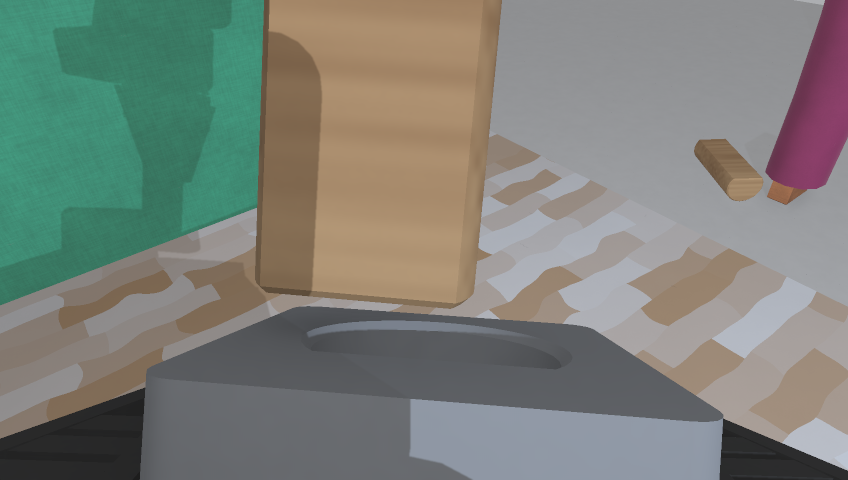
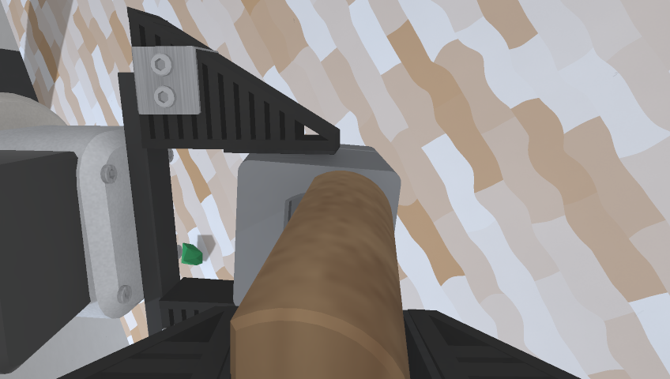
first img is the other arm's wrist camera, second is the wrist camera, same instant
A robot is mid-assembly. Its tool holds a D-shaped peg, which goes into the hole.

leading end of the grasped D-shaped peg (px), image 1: (366, 286)
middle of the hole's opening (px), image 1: (436, 342)
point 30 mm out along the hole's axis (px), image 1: (454, 54)
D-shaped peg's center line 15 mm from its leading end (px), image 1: (375, 156)
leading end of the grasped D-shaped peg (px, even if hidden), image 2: (341, 218)
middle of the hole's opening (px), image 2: (315, 242)
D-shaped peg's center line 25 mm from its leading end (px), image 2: (331, 262)
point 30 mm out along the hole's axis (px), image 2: (316, 300)
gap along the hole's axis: 4.7 mm
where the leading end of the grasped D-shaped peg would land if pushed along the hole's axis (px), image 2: (340, 213)
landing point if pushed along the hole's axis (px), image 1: (364, 327)

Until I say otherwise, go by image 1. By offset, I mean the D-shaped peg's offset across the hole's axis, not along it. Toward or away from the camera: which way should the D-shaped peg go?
Toward the camera

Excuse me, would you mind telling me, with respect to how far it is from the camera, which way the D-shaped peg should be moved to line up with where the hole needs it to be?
Nearer the camera

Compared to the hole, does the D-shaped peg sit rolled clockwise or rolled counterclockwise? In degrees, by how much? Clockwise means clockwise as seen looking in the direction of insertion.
counterclockwise, 2°

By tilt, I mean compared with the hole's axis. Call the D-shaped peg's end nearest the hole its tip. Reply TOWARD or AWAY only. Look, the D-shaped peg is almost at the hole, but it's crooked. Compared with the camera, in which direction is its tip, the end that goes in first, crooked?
AWAY

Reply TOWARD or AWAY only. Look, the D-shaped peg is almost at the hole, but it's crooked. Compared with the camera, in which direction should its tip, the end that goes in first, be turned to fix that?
TOWARD

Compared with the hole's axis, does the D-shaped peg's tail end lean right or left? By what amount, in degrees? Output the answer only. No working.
right, 1°

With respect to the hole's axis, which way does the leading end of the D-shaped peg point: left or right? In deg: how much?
left, 1°

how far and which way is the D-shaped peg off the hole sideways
8.0 mm left

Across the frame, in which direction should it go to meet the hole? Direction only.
right

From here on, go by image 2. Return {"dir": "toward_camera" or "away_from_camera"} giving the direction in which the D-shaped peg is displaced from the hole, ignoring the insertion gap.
{"dir": "toward_camera"}

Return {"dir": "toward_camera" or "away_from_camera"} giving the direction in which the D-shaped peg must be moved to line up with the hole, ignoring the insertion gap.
{"dir": "away_from_camera"}
